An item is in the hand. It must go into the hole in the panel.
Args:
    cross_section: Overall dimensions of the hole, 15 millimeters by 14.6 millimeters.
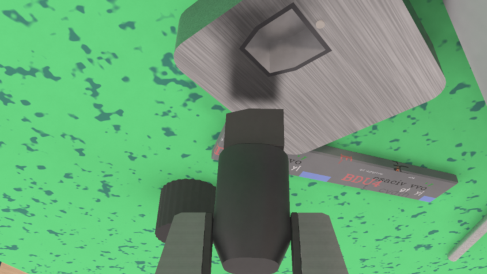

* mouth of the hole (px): (282, 46)
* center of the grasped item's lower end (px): (254, 125)
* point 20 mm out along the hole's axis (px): (286, 109)
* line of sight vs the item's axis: 52 degrees
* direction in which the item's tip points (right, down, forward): [0.02, -0.84, 0.55]
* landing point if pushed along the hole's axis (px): (254, 105)

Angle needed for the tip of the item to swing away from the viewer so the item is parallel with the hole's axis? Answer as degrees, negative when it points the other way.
1

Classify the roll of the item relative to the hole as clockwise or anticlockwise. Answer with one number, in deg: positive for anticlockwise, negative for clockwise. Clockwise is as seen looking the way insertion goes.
-38

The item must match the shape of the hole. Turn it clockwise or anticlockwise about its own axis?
anticlockwise

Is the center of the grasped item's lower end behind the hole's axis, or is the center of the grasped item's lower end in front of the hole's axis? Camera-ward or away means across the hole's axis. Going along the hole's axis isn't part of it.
behind

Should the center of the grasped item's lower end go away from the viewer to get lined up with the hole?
no

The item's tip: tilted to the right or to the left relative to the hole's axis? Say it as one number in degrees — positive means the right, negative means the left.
1

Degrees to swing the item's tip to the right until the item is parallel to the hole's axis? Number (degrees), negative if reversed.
-1
